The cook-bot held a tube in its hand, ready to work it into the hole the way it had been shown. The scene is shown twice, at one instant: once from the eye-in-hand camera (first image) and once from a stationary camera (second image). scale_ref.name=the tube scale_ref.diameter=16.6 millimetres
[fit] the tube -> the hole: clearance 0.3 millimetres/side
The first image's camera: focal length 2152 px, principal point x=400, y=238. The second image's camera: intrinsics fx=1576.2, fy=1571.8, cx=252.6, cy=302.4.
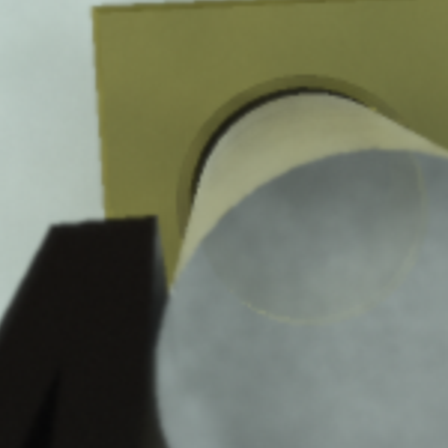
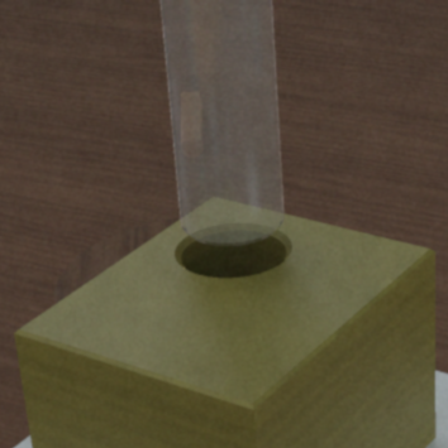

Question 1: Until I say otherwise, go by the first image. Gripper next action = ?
It's lined up and straight, so slide it straight in.

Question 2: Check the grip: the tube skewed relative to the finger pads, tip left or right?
Left
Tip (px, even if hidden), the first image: x=312, y=209
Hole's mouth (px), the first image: x=306, y=204
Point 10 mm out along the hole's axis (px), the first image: x=310, y=215
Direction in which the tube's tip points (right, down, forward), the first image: [-0.07, -0.09, 0.99]
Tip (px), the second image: x=233, y=224
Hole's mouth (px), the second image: x=233, y=249
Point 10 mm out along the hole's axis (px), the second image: x=229, y=194
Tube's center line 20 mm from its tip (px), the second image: x=224, y=108
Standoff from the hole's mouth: 5 mm
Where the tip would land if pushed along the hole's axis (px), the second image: x=234, y=250
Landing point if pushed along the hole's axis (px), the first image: x=310, y=204
